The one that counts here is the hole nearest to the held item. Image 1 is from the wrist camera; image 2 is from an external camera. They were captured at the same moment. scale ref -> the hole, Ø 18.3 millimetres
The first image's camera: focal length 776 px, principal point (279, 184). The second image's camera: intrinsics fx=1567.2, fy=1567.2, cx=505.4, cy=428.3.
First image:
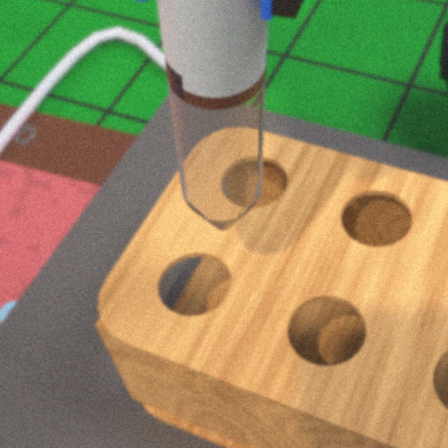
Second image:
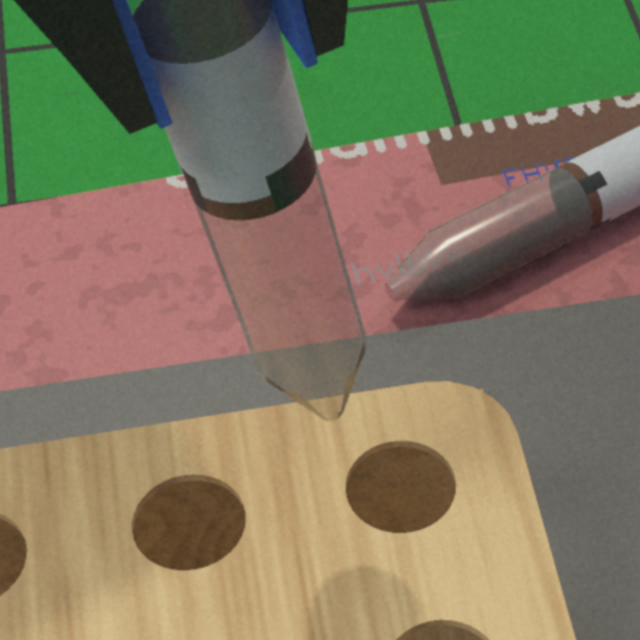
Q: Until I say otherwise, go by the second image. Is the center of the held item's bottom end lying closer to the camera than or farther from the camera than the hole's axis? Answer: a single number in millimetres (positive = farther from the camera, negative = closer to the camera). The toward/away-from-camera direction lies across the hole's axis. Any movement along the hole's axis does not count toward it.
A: -3.5

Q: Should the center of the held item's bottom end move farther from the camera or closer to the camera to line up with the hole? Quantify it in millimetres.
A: farther, 3.5 mm

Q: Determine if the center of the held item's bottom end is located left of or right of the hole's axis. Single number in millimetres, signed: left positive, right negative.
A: 10.2

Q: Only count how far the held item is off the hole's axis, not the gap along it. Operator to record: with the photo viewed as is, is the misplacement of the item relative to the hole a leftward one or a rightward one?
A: Leftward

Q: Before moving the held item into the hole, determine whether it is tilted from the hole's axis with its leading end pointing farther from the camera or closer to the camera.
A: closer

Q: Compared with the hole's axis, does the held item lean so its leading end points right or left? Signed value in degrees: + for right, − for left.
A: 8
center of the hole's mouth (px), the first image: (194, 283)
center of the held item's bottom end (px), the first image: (223, 222)
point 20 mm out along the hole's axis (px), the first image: (181, 235)
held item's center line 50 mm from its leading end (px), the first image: (216, 65)
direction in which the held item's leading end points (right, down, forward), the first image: [-0.04, 0.55, 0.83]
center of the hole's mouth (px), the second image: (400, 486)
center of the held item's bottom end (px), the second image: (331, 410)
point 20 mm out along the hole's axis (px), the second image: (398, 415)
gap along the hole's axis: 27.0 mm
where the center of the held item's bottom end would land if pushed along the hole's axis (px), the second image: (339, 507)
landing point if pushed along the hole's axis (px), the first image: (237, 289)
